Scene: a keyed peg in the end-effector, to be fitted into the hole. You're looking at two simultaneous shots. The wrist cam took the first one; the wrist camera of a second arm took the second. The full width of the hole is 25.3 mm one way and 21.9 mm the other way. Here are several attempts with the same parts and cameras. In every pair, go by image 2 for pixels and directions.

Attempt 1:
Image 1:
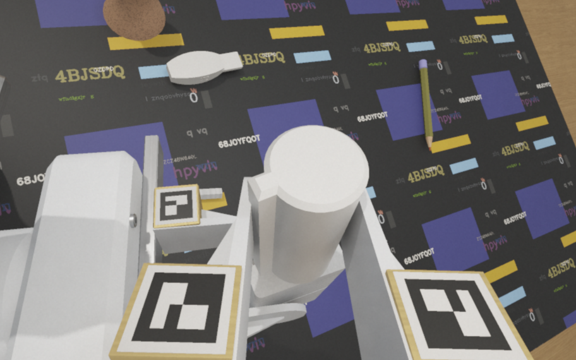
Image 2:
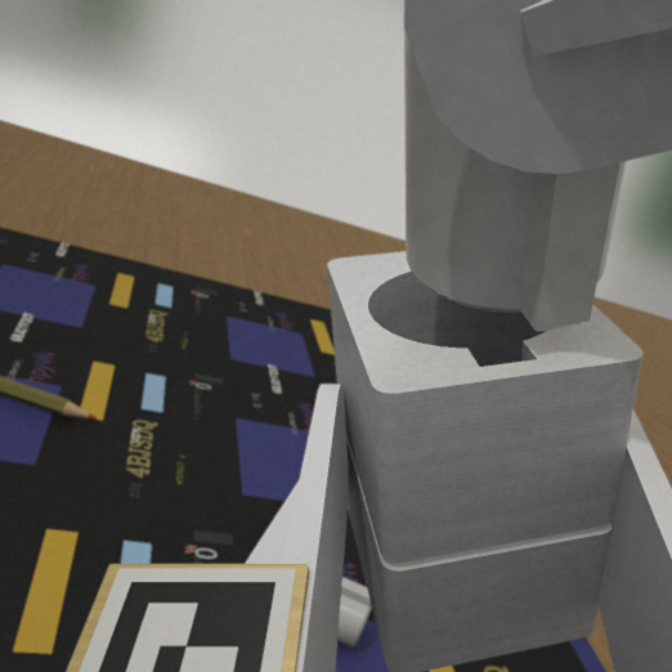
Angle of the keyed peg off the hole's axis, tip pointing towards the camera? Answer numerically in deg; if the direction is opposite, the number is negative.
-8.5
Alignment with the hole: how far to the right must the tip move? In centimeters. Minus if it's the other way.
-0.41
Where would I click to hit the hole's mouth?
(464, 301)
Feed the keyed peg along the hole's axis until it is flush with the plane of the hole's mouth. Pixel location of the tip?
(501, 297)

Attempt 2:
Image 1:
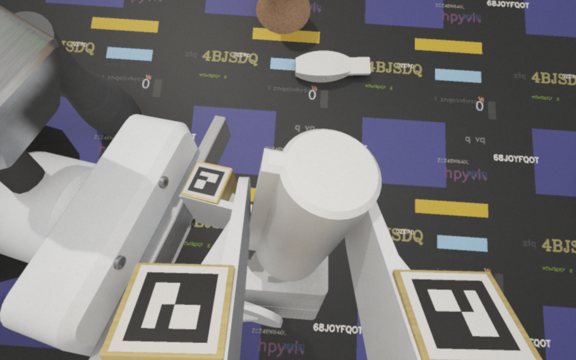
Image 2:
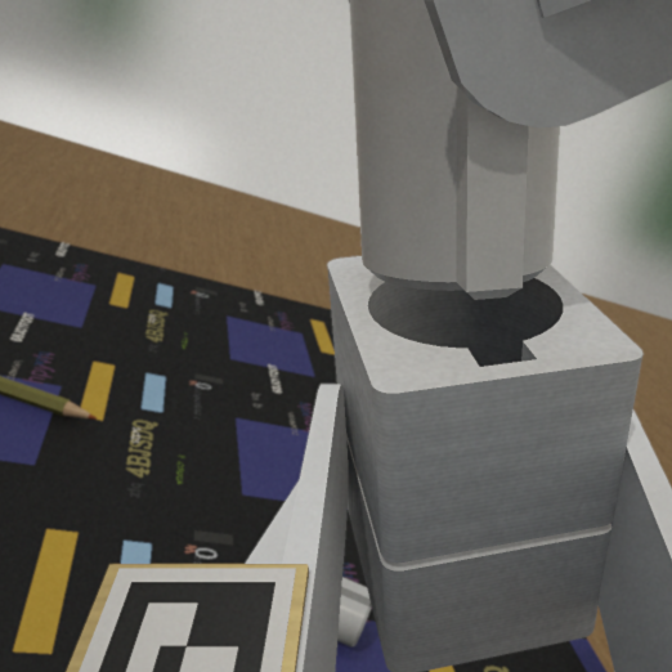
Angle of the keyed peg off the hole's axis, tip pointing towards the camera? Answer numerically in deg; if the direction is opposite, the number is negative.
8.8
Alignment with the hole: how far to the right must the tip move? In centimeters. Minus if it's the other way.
0.10
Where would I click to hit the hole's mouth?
(464, 301)
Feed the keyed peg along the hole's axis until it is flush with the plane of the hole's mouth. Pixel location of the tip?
(456, 288)
